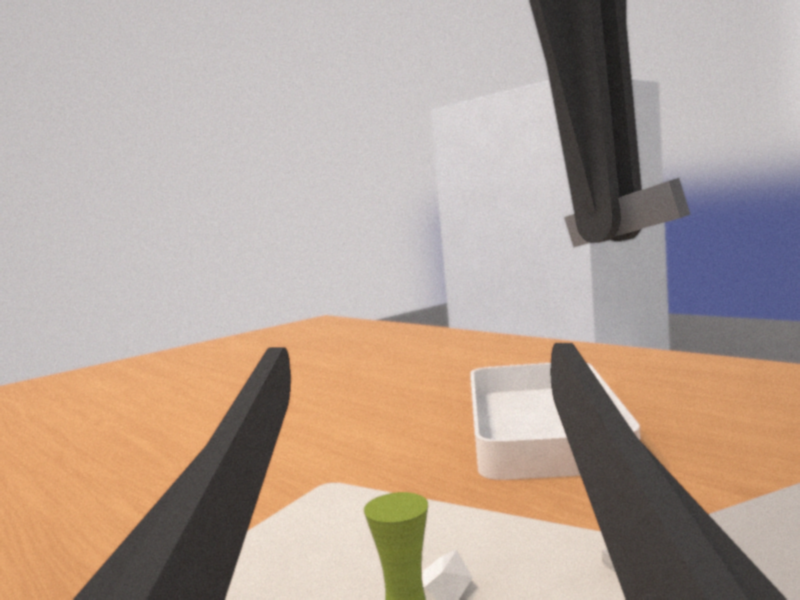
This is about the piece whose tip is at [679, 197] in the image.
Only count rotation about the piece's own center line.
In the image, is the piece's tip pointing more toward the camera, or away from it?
Toward

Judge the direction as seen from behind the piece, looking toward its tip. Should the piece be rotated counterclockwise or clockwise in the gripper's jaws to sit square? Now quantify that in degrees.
Counterclockwise, 12 deg

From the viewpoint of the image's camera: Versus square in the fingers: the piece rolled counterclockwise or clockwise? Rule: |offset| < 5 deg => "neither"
Counterclockwise

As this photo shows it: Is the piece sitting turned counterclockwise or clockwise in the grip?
Counterclockwise
